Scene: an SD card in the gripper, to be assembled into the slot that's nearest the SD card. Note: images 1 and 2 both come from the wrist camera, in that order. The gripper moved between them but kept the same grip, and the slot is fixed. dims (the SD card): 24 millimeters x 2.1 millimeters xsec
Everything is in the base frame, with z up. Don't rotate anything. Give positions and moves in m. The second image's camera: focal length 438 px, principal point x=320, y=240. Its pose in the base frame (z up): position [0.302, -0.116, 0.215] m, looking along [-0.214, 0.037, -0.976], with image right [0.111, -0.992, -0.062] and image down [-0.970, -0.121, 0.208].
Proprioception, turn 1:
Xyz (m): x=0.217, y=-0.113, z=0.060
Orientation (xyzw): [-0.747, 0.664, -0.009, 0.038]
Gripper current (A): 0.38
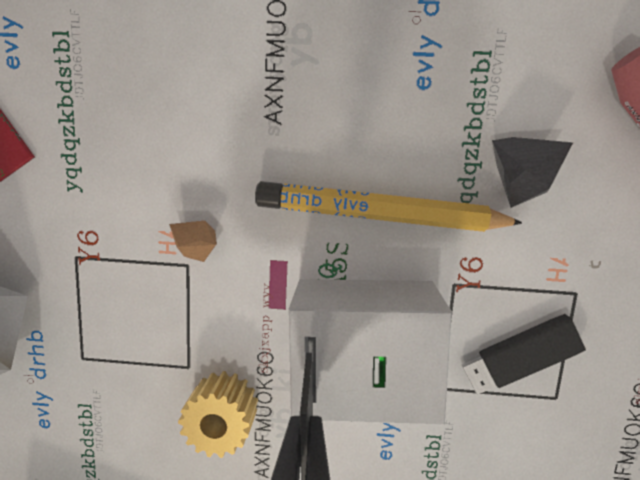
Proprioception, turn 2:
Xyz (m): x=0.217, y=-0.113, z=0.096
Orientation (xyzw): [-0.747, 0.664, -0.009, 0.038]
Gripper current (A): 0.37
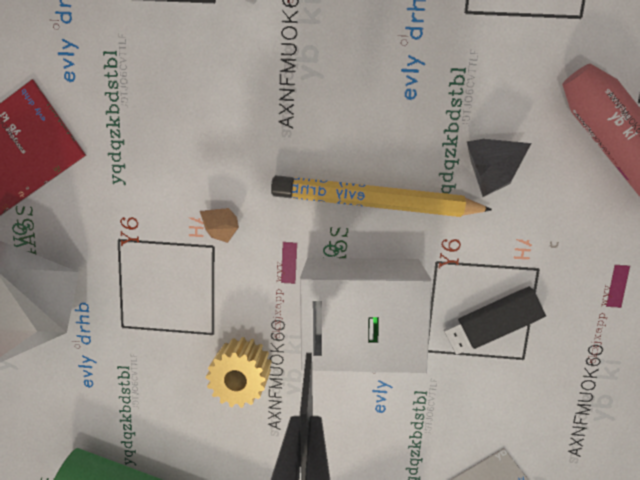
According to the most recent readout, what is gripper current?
0.37 A

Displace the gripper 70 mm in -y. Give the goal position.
x=0.217, y=-0.183, z=0.096
